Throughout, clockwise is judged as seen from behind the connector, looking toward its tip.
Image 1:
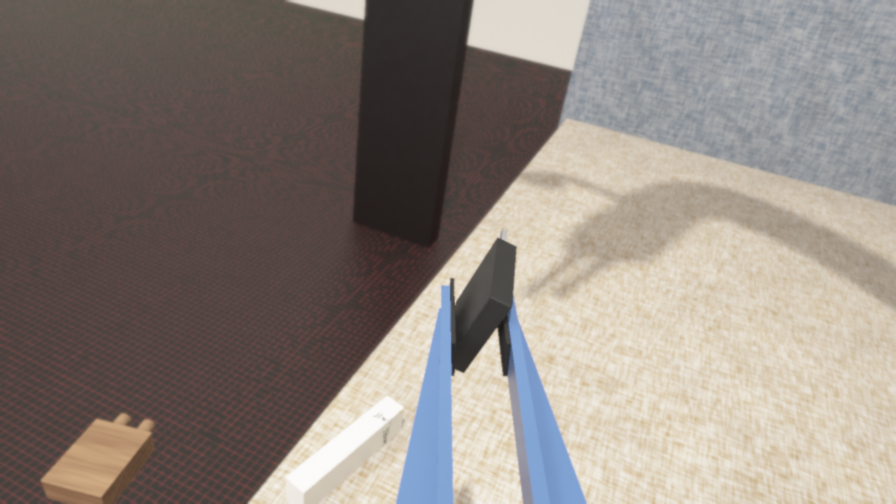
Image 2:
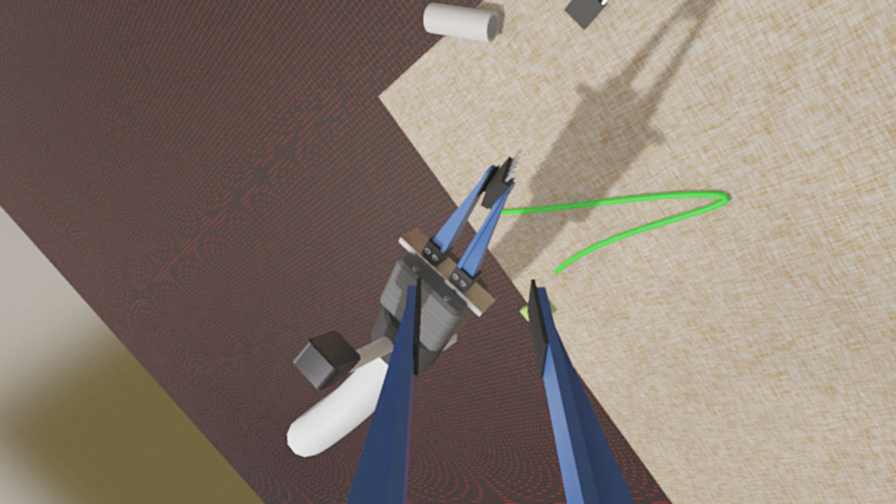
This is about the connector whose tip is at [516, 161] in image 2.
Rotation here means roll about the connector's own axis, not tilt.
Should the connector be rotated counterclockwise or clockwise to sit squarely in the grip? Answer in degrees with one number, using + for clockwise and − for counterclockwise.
-24
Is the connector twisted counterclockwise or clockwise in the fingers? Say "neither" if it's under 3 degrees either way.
Clockwise
